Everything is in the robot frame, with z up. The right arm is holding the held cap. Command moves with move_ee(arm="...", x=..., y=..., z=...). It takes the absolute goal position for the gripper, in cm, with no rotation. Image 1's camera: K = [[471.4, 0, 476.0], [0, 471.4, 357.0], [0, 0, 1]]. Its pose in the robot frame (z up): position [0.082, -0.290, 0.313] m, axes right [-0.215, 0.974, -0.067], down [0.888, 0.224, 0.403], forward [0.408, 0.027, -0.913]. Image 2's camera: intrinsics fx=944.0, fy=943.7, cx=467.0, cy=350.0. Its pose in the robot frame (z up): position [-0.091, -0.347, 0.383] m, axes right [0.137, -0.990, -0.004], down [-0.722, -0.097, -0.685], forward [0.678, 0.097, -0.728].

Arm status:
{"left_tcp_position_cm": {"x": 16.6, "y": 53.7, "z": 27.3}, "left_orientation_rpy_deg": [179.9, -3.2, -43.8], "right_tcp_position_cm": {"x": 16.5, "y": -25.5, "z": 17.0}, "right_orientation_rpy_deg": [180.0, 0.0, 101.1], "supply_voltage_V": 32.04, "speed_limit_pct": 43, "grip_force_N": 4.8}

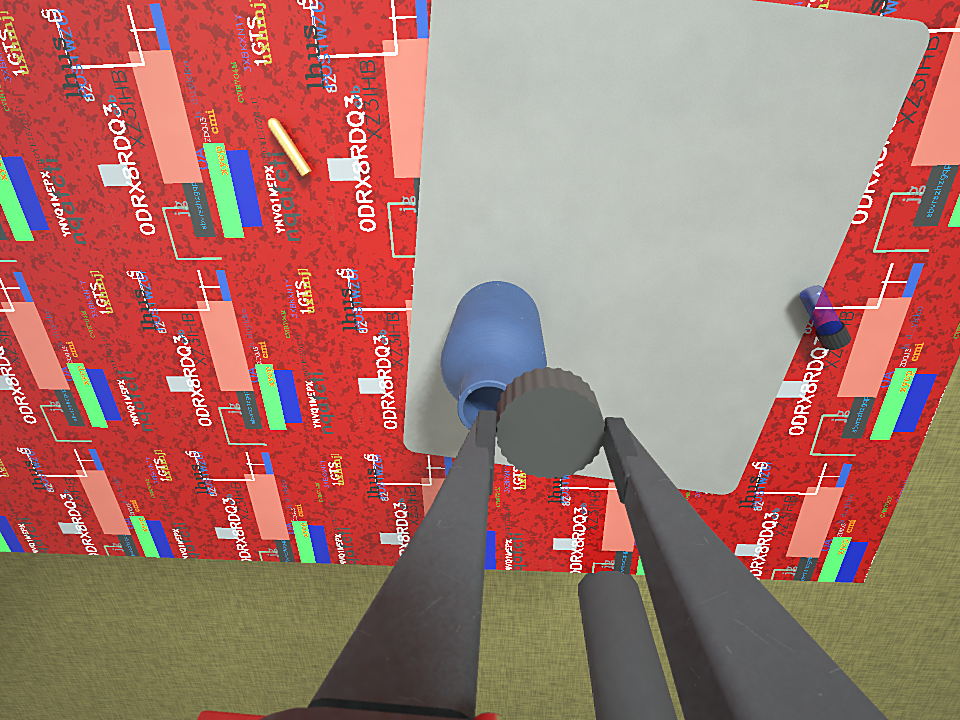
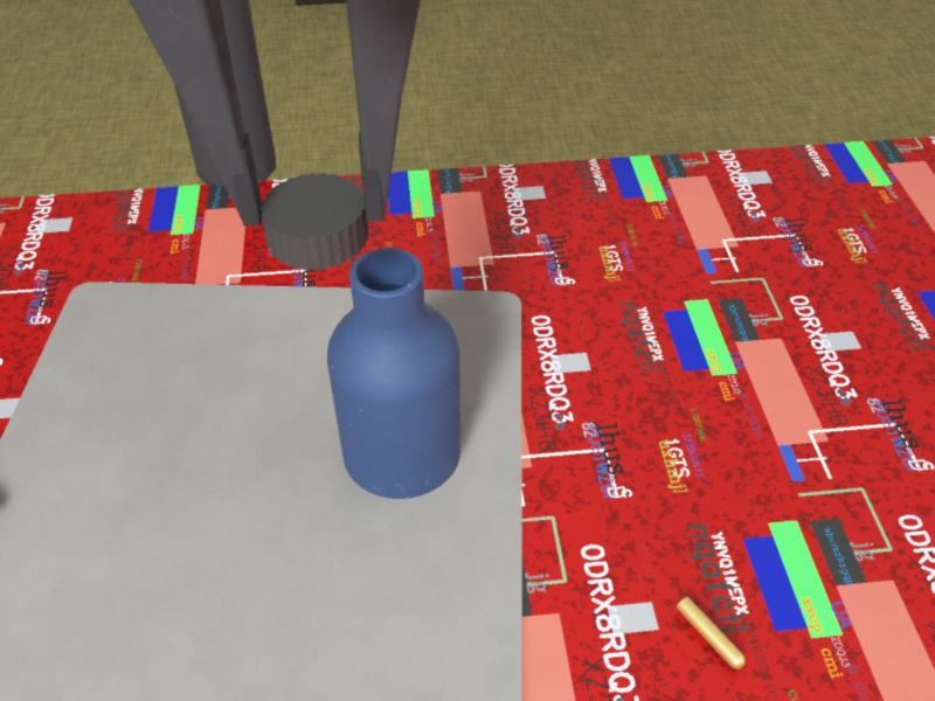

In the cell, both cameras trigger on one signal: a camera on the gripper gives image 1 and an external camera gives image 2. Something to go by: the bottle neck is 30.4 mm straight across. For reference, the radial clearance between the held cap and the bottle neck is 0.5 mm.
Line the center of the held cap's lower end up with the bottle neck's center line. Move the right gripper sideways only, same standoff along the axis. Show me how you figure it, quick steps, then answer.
Now at {"x": 16.5, "y": -25.5, "z": 17.0}
Move by {"x": 2.7, "y": -1.7, "z": 0.0}
x: 16.5 + 2.7 = 19.2
y: -25.5 - 1.7 = -27.2
z: 17.0 + 0.0 = 17.0
Answer: move_ee(arm="right", x=19.2, y=-27.2, z=17.0)

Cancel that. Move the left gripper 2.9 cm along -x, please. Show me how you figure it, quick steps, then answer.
Now at {"x": 16.6, "y": 53.7, "z": 27.3}
Move by {"x": -2.9, "y": 0.0, "z": 0.0}
x: 16.6 - 2.9 = 13.7
y: 53.7 + 0.0 = 53.7
z: 27.3 + 0.0 = 27.3
Answer: move_ee(arm="left", x=13.7, y=53.7, z=27.3)
